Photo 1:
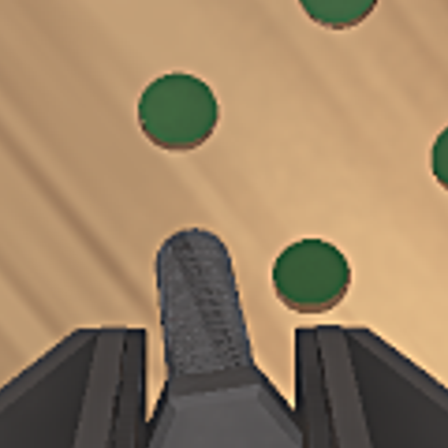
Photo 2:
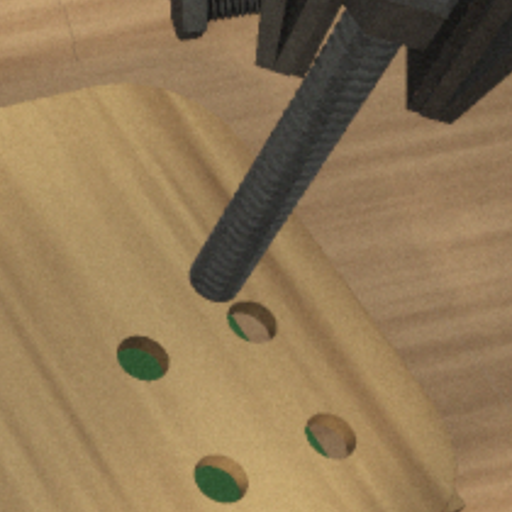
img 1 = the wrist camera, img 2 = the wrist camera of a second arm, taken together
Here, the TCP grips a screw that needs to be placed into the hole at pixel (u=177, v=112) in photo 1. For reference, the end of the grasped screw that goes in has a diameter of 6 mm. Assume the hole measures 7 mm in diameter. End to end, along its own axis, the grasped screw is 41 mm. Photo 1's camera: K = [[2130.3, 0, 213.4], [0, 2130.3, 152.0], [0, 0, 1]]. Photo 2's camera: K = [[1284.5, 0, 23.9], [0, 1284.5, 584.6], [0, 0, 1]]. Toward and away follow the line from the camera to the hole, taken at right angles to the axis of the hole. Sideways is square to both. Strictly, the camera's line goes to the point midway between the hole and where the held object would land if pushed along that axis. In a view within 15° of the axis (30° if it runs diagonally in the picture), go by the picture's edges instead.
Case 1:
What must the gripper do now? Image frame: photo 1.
Tilt the screw's back end 3 deg left, pivoting on its leading end. Move the screw 1.5 mm left and 6.7 mm up in the image. Then push it straight in.

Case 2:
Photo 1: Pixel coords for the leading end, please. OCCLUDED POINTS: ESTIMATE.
x=193, y=263

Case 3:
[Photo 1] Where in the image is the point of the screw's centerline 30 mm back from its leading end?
x=215, y=403

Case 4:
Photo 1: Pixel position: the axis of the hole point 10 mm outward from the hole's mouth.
x=175, y=139

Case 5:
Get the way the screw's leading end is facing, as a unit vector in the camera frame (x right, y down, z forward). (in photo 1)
[-0.06, -0.24, 0.97]

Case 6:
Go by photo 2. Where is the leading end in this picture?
x=212, y=282

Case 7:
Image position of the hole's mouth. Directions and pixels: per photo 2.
x=143, y=358

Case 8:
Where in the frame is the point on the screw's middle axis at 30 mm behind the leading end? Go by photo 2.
x=349, y=66

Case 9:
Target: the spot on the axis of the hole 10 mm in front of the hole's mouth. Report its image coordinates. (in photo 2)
x=168, y=307

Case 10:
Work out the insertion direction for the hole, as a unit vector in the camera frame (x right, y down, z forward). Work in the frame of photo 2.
[-0.22, 0.45, 0.87]

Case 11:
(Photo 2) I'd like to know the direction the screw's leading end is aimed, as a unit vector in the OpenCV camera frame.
[-0.27, 0.43, 0.86]

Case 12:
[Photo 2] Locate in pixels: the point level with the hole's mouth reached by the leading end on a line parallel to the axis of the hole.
x=148, y=403

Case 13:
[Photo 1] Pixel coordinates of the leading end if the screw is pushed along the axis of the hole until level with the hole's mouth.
x=195, y=186
